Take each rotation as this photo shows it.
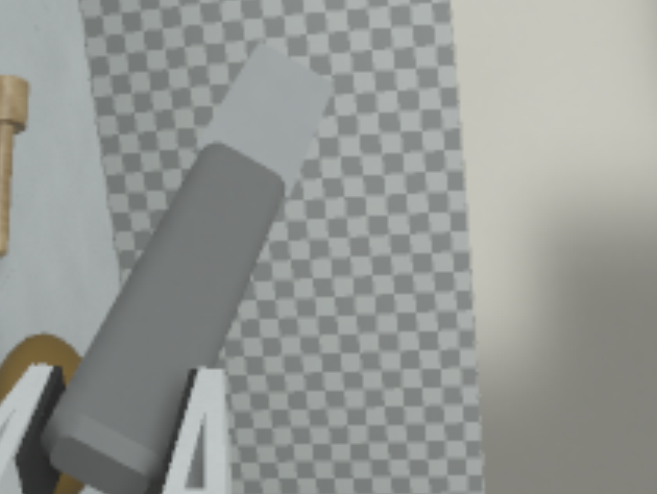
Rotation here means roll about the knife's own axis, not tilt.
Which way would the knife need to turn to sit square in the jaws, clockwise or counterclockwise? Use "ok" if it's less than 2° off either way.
Counterclockwise
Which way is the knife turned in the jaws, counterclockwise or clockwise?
Clockwise
